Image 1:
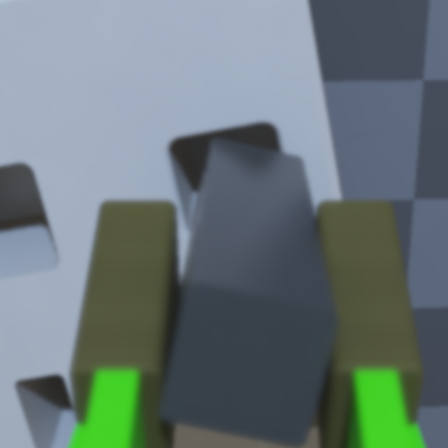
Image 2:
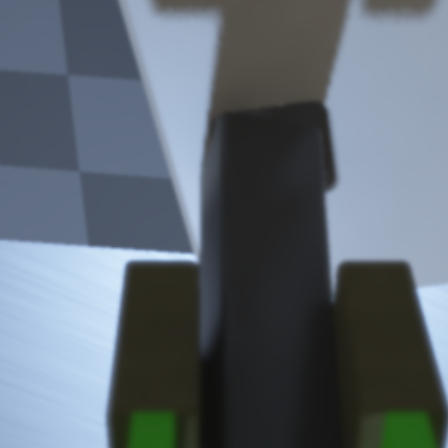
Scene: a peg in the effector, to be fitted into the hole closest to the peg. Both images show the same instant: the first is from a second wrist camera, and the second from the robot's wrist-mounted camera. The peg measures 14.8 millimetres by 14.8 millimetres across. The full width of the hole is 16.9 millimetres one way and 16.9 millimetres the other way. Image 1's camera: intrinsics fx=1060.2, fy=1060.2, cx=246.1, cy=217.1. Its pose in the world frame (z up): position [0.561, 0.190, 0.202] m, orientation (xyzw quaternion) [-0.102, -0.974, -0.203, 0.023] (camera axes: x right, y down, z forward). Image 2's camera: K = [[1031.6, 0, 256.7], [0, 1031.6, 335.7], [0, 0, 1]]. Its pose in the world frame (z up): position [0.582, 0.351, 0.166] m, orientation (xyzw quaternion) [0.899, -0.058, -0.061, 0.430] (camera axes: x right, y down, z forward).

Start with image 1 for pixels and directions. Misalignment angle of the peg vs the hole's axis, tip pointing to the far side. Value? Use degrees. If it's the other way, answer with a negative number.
8

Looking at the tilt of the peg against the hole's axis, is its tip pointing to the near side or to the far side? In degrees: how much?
far side, 8°

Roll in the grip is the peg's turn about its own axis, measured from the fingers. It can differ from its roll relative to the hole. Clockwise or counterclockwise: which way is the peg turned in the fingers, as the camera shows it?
clockwise

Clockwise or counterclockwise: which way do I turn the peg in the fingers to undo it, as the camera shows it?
counterclockwise

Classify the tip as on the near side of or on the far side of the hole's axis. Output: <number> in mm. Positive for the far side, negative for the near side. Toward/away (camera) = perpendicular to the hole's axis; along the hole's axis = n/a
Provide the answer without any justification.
1.1

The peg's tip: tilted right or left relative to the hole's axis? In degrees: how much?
0°

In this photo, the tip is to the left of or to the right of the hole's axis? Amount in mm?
right, 2.6 mm

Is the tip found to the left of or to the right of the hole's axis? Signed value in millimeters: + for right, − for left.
2.6

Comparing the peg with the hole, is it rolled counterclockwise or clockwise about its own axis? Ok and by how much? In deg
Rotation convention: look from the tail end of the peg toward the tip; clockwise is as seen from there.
clockwise, 24°

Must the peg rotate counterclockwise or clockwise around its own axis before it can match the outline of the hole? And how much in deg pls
counterclockwise, 24°
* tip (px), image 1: (247, 192)
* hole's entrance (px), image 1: (231, 182)
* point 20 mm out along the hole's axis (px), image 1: (228, 237)
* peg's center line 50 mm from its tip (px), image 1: (247, 313)
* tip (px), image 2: (259, 153)
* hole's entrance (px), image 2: (275, 154)
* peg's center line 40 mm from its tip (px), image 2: (266, 394)
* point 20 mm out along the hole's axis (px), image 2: (282, 252)
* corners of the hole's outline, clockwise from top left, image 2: (208, 118), (326, 100), (338, 188), (229, 203)
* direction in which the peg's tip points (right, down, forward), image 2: [-0.02, -0.85, 0.53]
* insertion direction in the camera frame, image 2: [-0.03, -0.77, 0.63]
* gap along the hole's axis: 1.2 mm
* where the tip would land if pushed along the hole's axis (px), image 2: (258, 148)
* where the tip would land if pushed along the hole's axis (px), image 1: (247, 189)

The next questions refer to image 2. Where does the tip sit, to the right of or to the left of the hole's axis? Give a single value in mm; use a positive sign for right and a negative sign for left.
-2.4

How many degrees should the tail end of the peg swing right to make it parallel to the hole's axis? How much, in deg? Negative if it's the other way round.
1
